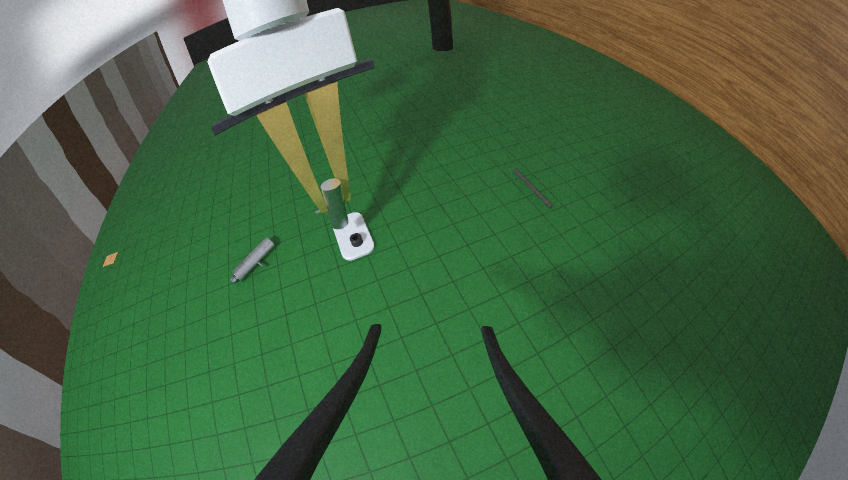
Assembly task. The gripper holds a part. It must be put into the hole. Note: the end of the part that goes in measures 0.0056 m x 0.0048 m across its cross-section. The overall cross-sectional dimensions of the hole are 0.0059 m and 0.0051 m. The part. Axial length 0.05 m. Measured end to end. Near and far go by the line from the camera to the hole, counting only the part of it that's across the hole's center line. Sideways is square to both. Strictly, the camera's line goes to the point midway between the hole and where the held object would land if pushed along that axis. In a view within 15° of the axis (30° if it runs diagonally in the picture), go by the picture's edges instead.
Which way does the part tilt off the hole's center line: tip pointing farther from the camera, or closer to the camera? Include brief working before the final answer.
Tip at (341, 227)
50 mm back along its center line: (330, 184)
If it were straight, that would be at (323, 179)
The difference has a component of 6.2 px closer to the camera
At about 0.86 px/mm, that's 6.2 / 0.86 = 7.2 mm
Its top leans asin(7.2 / 50) = 8° that way, so its tip points farther from the camera
Answer: farther
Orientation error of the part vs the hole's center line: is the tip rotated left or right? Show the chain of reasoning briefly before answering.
Tip at (341, 227)
50 mm back along its center line: (330, 184)
If it were straight, that would be at (323, 179)
The difference has a component of 5.4 px right
At about 1.46 px/mm, that's 5.4 / 1.46 = 3.7 mm
Its top leans asin(3.7 / 50) = 4° that way, so its tip points left
Answer: left
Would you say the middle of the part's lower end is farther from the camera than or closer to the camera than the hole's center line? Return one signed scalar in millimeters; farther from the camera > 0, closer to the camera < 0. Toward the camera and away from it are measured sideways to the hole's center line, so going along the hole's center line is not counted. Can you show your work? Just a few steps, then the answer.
Tip at (341, 227), hole at (355, 237)
Gap along the axis ≈ 11.1 mm
Pushed straight in, it lands at (344, 236)
Its miss has a component of 4.6 px farther from the camera
Scale that way ≈ 0.89 px/mm
Offset = 4.6 / 0.89 = 5.2 mm
Answer: 5.2
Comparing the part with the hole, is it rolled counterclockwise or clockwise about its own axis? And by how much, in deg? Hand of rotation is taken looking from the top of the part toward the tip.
Can't tell exactly from this view: probably between 29° clockwise and 18° counterclockwise. I'd look again from closer, or from another side.
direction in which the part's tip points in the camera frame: [-0.06, 0.55, 0.83]
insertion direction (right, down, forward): [0.07, 0.63, 0.77]
